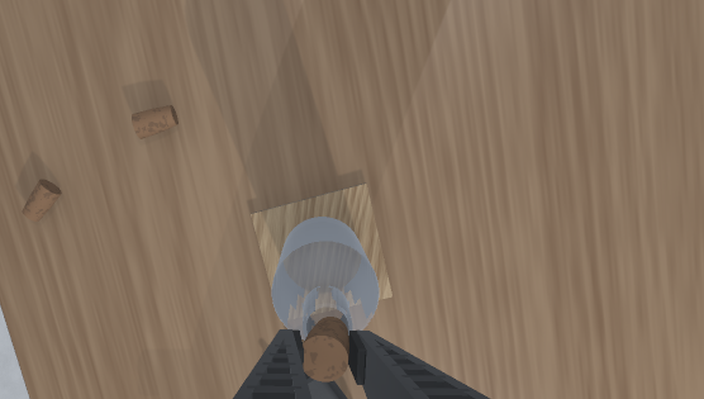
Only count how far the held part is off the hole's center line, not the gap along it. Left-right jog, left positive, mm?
1 mm
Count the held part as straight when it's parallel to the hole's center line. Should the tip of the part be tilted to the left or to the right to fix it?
The tip should be tilted to the left.
